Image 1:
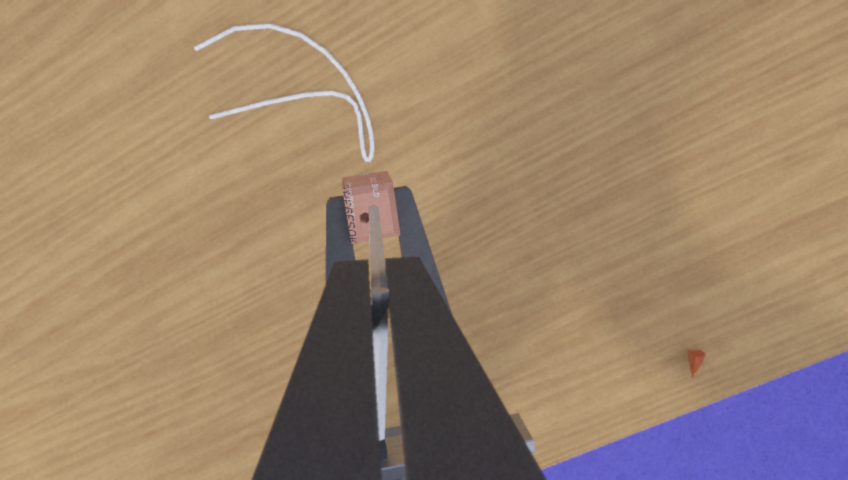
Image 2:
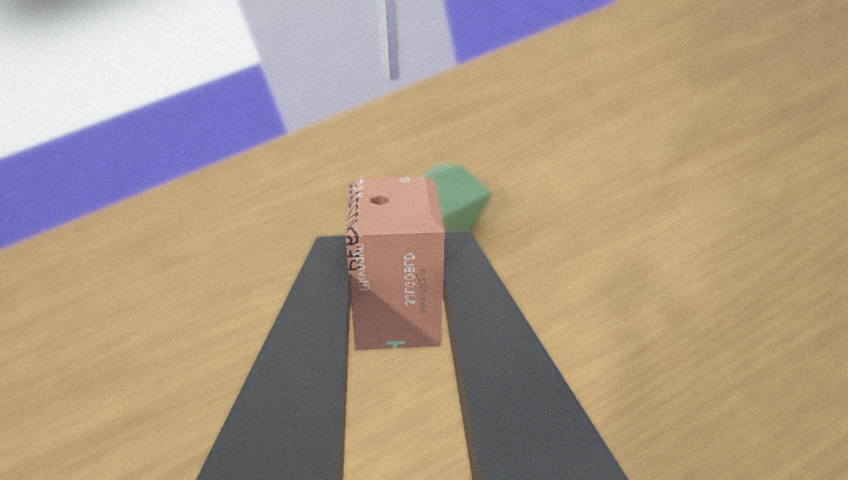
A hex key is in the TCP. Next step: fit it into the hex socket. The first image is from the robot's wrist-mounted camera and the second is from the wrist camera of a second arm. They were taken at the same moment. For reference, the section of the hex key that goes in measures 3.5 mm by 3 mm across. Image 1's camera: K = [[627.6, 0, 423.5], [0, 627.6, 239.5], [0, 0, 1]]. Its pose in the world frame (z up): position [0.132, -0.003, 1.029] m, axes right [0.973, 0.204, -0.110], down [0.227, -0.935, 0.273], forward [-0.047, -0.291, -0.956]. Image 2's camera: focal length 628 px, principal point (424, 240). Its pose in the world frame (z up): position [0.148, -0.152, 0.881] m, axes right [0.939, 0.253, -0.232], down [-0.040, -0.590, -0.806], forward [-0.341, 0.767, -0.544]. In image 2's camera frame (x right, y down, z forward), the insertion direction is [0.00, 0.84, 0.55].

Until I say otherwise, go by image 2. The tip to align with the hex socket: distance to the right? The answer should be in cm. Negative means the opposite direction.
-0.3
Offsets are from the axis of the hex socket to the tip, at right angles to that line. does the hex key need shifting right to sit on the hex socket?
no
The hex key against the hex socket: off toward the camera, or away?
away
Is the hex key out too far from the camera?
Yes
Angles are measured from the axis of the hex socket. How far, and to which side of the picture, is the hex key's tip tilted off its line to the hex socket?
2° to the right
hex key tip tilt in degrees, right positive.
2
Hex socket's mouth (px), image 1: (365, 217)
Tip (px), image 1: (373, 209)
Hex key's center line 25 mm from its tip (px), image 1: (375, 228)
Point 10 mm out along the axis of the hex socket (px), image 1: (366, 224)
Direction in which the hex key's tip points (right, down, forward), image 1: [-0.09, -0.25, 0.96]
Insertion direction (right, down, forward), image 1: [-0.13, -0.25, 0.96]
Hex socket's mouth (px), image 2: (379, 198)
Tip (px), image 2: (391, 78)
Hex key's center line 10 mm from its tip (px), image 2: (387, 18)
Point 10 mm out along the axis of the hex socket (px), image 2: (377, 148)
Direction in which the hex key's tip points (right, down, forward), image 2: [0.03, 0.84, 0.55]
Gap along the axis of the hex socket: 2.0 cm
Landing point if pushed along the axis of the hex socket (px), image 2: (394, 181)
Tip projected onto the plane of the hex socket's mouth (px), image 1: (370, 197)
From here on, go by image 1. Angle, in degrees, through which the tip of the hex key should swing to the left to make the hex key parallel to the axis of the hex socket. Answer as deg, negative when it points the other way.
2
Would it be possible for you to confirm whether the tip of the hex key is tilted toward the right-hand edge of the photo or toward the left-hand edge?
It is tilted toward the right-hand edge.
